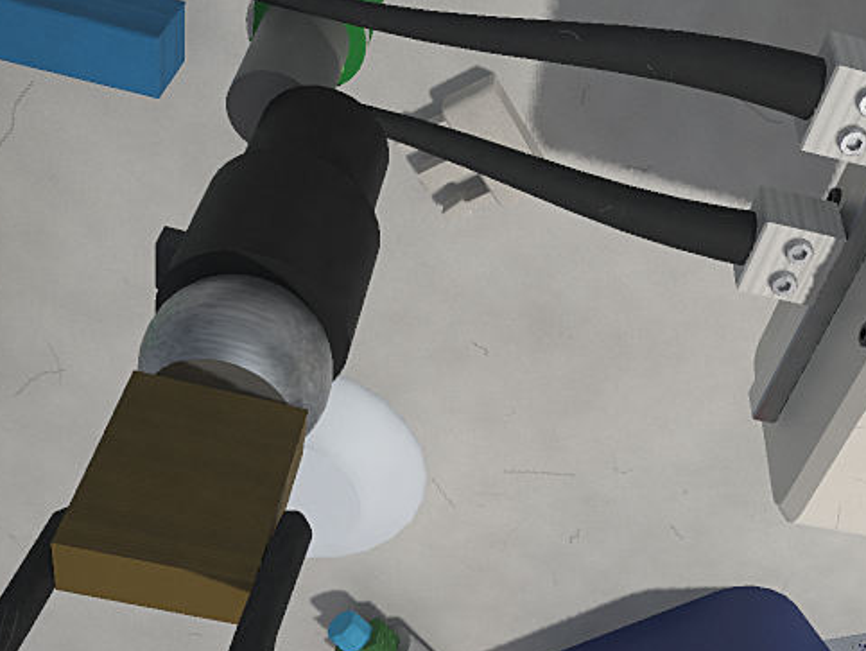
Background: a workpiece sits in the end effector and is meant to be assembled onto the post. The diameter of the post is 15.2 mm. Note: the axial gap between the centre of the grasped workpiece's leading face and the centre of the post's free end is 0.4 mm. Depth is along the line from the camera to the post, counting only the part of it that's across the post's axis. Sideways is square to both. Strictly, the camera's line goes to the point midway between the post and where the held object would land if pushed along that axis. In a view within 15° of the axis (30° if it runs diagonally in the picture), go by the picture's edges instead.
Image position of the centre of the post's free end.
(274, 114)
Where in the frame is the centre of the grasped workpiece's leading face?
(324, 144)
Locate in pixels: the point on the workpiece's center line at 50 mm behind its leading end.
(248, 341)
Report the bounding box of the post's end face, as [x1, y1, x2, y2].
[225, 70, 321, 155]
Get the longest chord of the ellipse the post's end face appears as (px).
102 px
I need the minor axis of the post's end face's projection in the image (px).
79 px
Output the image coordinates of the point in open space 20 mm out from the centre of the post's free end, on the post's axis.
(245, 185)
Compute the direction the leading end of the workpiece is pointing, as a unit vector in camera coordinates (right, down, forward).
[0.04, -0.73, 0.68]
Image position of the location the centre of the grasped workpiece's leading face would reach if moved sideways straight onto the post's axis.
(273, 115)
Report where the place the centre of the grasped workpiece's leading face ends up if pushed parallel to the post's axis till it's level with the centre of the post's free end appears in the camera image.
(325, 143)
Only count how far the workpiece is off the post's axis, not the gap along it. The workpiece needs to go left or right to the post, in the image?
Left
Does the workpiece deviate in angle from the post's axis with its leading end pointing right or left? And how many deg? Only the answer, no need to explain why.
Right, 1°
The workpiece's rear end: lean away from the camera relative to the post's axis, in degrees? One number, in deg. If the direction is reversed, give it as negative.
0
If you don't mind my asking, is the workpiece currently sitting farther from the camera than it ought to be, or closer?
farther
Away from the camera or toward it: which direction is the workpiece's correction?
Toward the camera.
